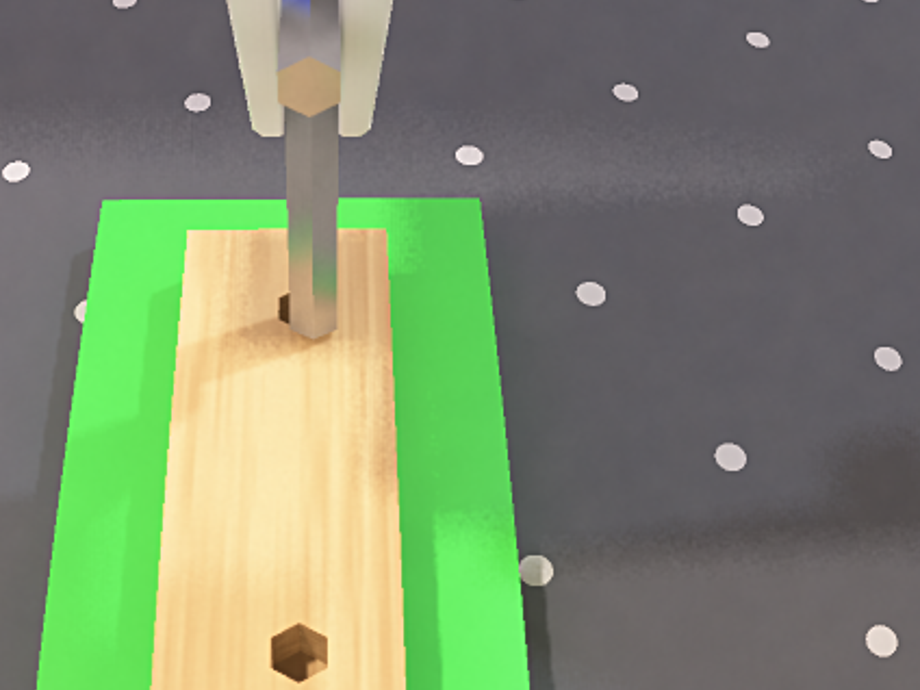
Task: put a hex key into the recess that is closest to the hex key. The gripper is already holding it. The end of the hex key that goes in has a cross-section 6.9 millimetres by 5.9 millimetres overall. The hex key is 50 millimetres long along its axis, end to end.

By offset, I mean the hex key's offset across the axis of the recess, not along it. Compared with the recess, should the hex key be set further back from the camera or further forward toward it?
Further back
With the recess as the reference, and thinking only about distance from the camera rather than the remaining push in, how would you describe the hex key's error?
Closer to the camera than the target
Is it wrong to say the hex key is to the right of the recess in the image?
No
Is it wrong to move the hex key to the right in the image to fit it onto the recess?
Yes
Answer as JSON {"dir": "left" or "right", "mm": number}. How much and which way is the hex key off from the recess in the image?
{"dir": "right", "mm": 1.4}
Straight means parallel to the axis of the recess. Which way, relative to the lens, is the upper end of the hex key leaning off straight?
Away from the lens
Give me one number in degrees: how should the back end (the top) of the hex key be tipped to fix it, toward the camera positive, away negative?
+8°
